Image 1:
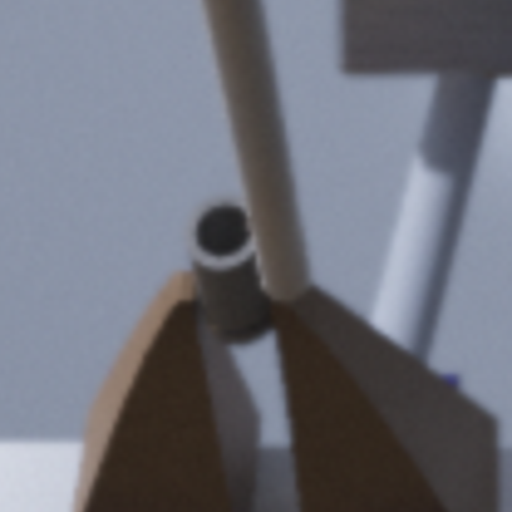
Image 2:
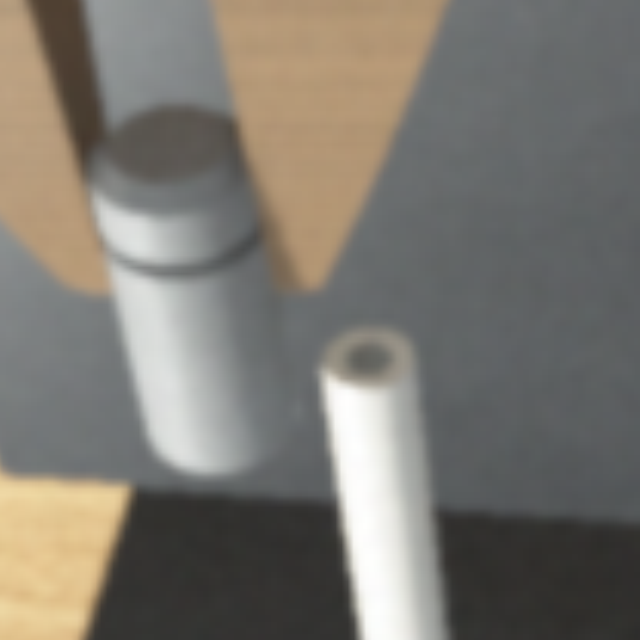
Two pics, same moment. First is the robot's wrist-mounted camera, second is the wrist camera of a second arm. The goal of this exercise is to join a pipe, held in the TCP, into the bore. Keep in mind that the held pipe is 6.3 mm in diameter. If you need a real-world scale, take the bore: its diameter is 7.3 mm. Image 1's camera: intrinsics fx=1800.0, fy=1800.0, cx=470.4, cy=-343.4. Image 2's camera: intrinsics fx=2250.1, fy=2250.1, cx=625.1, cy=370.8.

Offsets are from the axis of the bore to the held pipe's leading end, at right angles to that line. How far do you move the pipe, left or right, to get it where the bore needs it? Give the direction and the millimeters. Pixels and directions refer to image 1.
6.4 mm left
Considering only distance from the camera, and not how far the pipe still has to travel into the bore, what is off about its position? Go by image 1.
It is too close to the camera
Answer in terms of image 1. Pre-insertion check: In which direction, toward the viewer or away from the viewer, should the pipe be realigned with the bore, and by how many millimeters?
Away from the viewer, 9.3 mm
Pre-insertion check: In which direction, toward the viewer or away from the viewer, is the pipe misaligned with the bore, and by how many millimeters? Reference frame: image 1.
Toward the viewer, 9.3 mm
